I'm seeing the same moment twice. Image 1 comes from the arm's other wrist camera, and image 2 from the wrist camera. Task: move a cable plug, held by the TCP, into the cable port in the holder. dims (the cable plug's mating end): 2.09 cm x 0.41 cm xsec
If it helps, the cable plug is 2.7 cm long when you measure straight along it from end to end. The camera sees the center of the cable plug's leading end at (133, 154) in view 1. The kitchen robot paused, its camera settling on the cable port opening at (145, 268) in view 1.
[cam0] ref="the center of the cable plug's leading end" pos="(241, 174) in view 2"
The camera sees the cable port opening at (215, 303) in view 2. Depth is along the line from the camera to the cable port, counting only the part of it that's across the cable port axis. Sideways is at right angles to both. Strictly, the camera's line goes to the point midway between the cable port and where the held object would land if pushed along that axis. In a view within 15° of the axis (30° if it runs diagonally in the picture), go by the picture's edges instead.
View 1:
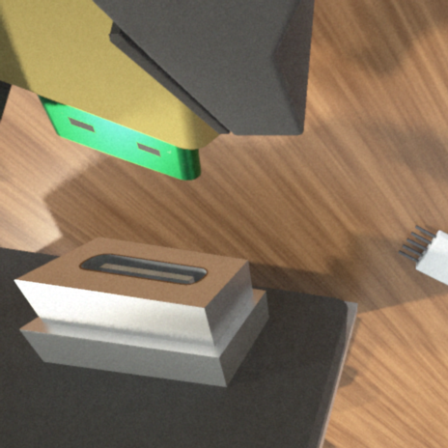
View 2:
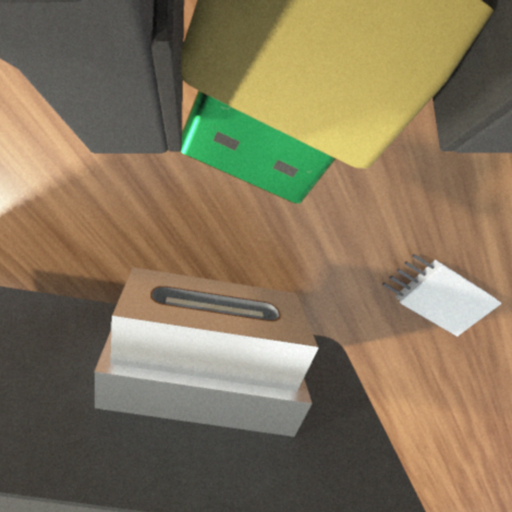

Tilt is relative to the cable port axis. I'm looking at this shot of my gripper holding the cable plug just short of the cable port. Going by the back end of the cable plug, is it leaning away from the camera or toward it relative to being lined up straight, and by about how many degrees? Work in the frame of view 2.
Toward the camera, 13°
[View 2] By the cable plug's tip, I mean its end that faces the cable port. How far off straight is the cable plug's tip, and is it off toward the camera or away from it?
13°, away from the camera
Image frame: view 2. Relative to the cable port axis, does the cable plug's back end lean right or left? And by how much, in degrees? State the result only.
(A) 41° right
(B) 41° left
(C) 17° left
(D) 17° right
D
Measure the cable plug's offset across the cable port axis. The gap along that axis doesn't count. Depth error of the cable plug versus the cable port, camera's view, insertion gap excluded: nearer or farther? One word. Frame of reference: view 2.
farther
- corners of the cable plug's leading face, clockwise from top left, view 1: (50, 134), (74, 123), (205, 171), (191, 184)
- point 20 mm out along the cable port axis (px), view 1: (107, 166)
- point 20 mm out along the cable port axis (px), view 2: (243, 187)
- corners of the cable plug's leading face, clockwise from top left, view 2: (178, 139), (298, 193), (302, 207), (175, 151)
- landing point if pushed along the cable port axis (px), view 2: (215, 287)
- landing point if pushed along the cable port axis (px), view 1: (165, 254)
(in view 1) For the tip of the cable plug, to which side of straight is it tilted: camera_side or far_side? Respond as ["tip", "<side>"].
["tip", "far_side"]
